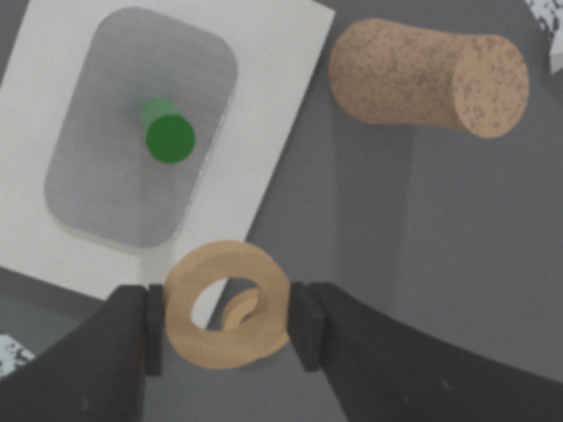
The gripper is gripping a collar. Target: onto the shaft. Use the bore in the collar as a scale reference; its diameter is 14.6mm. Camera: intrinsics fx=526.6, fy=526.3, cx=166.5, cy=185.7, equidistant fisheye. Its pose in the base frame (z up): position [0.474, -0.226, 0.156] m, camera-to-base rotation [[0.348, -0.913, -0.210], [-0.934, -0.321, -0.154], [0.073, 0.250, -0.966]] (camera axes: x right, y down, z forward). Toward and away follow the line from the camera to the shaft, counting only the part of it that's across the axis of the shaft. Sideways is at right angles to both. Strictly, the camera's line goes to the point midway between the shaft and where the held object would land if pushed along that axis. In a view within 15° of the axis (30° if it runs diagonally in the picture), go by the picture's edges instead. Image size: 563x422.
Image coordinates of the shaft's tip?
(170, 139)

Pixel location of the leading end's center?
(222, 298)

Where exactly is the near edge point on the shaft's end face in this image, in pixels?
(161, 116)

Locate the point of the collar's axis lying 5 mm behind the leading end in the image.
(228, 310)

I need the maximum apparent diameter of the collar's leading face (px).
125

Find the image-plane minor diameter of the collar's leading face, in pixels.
107

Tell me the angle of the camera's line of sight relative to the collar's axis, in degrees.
31

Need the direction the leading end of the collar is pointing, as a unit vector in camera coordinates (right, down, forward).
[-0.16, -0.25, 0.96]

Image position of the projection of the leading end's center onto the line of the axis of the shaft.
(176, 151)

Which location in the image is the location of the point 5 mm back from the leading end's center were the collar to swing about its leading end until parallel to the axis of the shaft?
(226, 310)

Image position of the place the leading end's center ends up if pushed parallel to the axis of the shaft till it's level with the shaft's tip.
(211, 271)

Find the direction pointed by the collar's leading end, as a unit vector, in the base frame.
[-0.03, 0.08, -1.00]

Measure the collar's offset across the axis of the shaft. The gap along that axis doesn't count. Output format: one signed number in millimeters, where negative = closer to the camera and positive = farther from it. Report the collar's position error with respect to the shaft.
29.7

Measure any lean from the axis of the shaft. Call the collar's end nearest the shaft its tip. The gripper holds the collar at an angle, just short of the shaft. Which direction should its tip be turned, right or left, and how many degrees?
Right, 5 degrees

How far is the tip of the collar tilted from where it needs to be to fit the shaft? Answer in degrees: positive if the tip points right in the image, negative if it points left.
-5°

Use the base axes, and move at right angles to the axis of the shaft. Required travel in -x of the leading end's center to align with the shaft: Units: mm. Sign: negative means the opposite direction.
-23.5

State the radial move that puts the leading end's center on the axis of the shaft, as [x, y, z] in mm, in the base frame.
[23.5, 18.2, 0.0]

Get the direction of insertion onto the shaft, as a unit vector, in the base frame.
[0.00, 0.00, -1.00]
